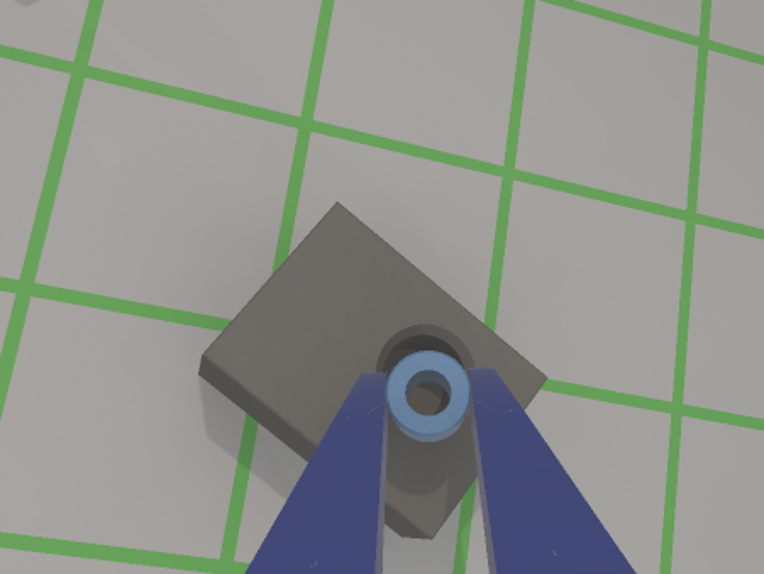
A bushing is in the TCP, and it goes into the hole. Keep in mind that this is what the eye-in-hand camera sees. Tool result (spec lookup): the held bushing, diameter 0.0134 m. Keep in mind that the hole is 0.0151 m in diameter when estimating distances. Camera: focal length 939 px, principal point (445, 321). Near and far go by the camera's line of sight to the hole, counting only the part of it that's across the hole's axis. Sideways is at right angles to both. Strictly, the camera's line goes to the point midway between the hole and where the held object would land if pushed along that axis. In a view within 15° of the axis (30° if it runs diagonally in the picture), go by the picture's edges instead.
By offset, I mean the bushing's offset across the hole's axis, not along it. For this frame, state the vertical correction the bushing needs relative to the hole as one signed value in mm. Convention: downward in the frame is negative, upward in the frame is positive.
+4.4 mm

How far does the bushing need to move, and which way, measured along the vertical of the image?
4.4 mm toward the top

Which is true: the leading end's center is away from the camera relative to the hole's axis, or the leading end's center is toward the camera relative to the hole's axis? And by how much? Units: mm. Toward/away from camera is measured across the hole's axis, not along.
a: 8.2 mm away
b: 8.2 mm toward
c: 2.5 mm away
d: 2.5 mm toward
d

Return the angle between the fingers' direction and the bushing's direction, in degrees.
34

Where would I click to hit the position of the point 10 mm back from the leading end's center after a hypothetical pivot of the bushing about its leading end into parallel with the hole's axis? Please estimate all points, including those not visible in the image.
(444, 395)

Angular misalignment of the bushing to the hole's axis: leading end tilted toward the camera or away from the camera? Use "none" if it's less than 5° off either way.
Away

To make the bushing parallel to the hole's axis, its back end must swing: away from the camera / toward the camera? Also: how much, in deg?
14° away

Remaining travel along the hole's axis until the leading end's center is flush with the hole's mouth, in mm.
1.9 mm

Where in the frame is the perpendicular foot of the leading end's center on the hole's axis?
(429, 373)

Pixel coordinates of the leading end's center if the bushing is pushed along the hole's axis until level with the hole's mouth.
(425, 404)

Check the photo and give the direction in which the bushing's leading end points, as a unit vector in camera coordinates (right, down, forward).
[-0.01, 0.18, 0.98]

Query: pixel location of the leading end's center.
(428, 402)

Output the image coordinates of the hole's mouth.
(426, 375)

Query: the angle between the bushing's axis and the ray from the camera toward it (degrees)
6
